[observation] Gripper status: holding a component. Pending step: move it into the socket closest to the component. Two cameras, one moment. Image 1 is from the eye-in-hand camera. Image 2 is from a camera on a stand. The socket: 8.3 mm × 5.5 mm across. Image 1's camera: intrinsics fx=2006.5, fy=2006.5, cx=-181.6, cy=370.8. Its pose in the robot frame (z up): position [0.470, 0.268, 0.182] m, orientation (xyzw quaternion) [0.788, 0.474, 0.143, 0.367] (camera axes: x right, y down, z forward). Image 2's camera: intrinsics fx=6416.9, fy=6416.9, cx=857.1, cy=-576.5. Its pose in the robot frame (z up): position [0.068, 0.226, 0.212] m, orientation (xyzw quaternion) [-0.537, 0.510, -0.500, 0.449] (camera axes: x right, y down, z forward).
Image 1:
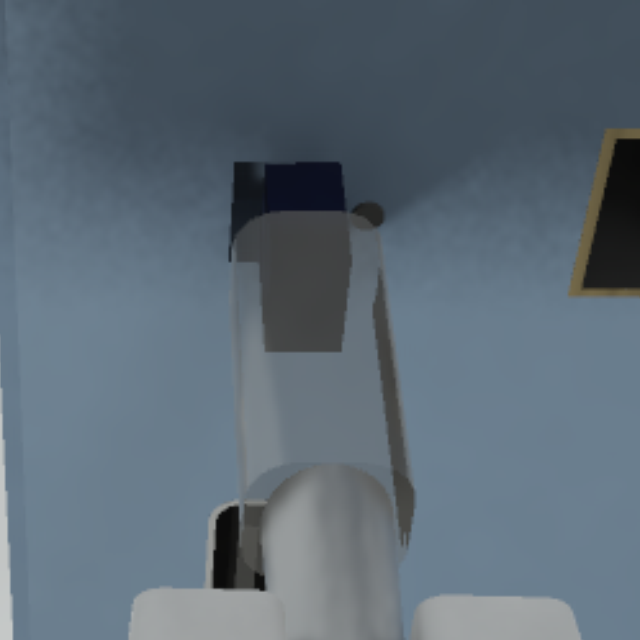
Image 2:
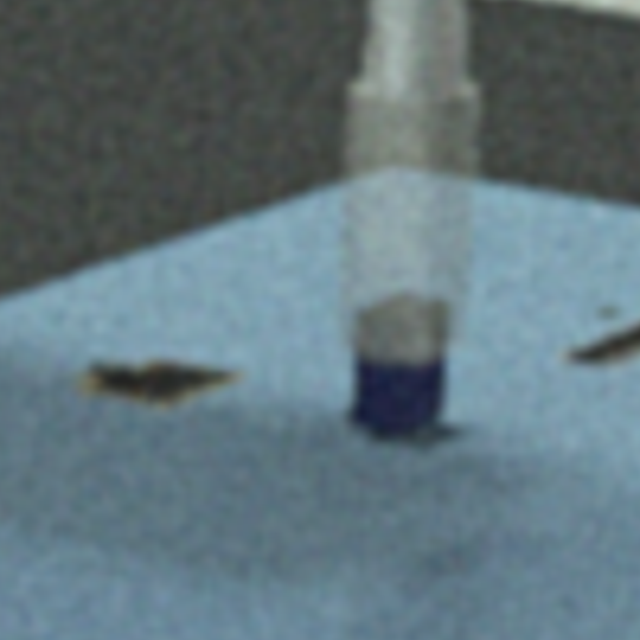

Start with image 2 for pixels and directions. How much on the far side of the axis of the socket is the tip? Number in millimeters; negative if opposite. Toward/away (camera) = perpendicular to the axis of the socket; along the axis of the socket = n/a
-0.6
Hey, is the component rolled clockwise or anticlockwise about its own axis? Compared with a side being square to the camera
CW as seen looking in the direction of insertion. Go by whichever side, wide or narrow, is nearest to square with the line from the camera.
clockwise
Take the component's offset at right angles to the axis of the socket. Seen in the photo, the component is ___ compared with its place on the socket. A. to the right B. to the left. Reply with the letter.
B
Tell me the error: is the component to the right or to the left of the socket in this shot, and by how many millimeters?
To the left, 1.7 millimeters
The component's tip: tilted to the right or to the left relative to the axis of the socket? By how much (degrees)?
1° right
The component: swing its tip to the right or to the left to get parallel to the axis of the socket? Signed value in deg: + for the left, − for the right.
+1
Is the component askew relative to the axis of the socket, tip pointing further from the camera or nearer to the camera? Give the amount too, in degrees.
1° further
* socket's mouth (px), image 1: (276, 213)
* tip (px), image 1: (298, 206)
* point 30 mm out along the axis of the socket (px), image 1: (295, 592)
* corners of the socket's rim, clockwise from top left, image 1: (234, 162), (326, 162), (316, 263), (228, 262)
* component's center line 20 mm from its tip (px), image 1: (319, 440)
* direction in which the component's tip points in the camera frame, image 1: [0.11, -0.70, 0.71]
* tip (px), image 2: (397, 422)
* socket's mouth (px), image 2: (419, 433)
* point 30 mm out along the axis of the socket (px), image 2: (447, 48)
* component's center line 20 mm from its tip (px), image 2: (410, 167)
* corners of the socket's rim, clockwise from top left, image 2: (361, 437), (412, 416), (475, 428), (425, 450)
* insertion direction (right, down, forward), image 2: [-0.08, 0.99, 0.10]
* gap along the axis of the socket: 0.9 mm
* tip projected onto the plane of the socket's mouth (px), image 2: (396, 433)
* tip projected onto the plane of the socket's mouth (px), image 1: (297, 197)
